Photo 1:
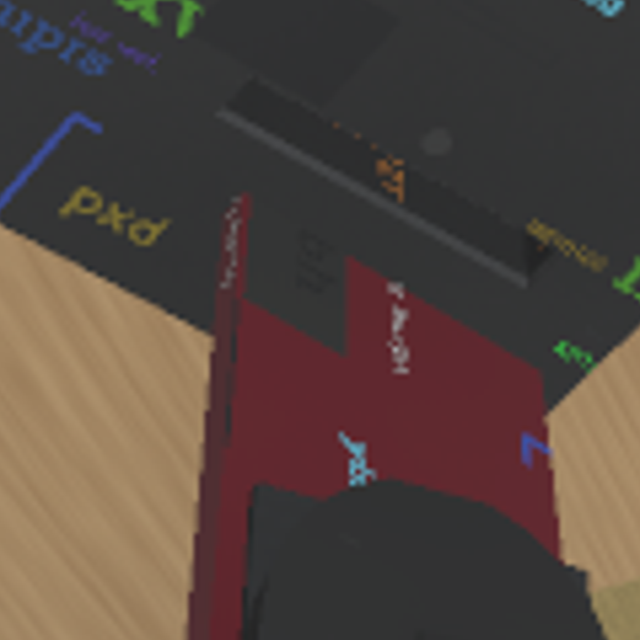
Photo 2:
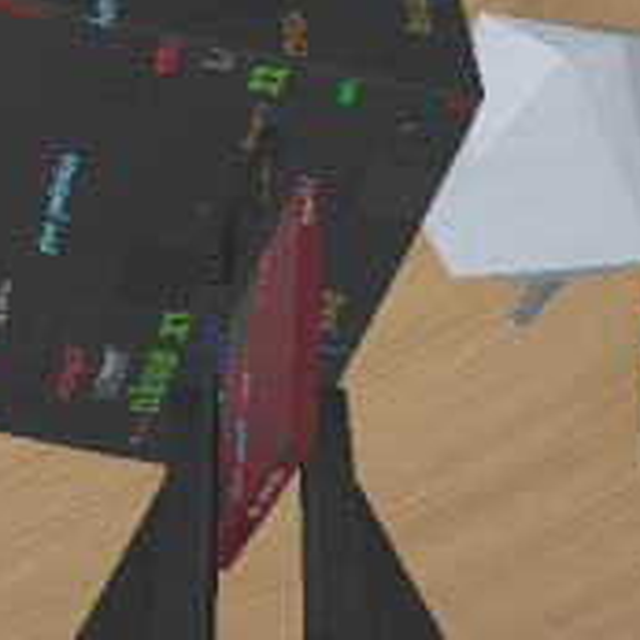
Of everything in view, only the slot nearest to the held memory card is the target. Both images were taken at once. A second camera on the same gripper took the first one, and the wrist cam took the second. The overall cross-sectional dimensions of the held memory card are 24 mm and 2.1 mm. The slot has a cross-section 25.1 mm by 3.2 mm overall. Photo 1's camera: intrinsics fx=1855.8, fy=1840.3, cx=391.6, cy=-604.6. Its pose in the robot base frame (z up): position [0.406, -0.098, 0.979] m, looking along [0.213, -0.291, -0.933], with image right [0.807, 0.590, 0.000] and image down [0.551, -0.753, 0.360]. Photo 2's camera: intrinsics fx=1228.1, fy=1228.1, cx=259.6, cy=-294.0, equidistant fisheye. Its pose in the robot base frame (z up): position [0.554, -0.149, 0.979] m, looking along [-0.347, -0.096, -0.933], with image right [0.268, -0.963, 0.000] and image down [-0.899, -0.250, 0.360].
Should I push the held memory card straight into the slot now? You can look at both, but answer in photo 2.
No. Swing the held memory card's back end 3 degrees right, pivoting on its leading end. Shift the held memory card 2.6 mm left. Then guide it straight in.
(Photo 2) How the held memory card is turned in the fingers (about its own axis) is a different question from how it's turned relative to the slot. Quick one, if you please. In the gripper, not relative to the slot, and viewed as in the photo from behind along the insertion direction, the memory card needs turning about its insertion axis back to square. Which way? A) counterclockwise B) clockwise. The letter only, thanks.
A
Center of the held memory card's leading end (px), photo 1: (385, 292)
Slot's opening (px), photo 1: (392, 185)
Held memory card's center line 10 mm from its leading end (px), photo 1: (388, 423)
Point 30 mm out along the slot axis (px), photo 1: (392, 624)
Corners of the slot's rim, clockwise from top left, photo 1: (251, 81), (555, 254), (527, 283), (223, 112)
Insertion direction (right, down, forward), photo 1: [0.00, -0.36, 0.93]
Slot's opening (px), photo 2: (248, 214)
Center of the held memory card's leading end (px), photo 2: (273, 254)
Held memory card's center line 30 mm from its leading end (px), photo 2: (257, 493)
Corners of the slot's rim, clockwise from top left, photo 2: (266, 129), (296, 135), (233, 290), (206, 285)
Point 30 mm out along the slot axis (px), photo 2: (246, 439)
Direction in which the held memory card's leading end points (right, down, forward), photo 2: [0.05, -0.36, 0.93]
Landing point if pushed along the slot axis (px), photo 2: (273, 211)
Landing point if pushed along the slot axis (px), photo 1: (385, 215)
